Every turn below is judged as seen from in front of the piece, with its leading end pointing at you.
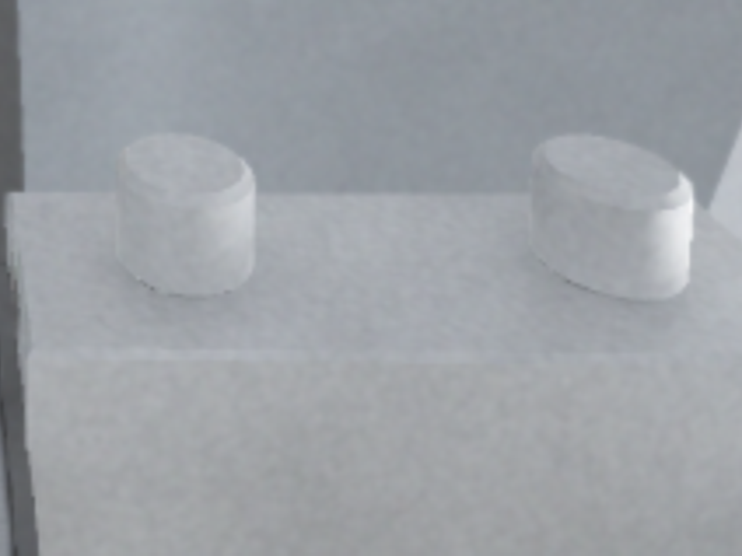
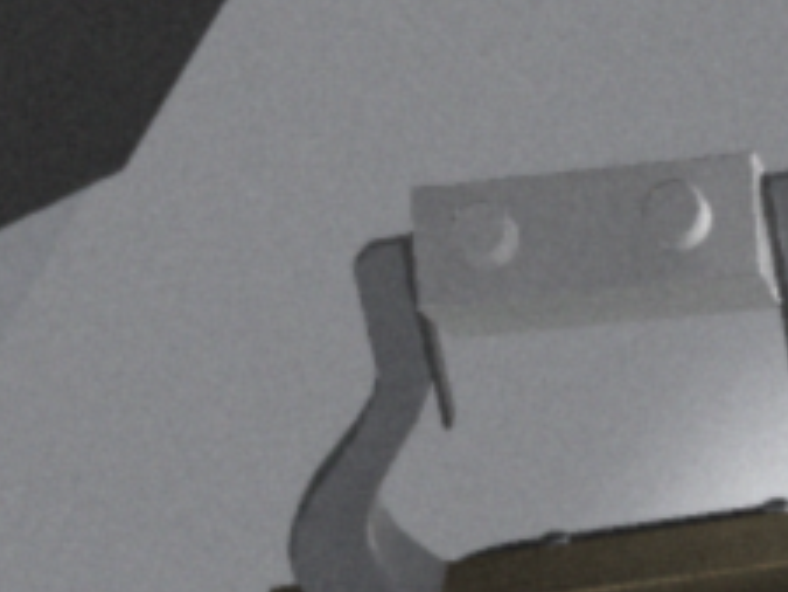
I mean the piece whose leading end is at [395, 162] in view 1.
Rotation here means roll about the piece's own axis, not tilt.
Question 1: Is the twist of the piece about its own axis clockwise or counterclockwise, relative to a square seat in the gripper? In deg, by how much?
clockwise, 4°
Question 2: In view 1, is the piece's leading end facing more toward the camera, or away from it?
toward
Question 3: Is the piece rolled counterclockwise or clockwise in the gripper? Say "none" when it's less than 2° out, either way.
clockwise
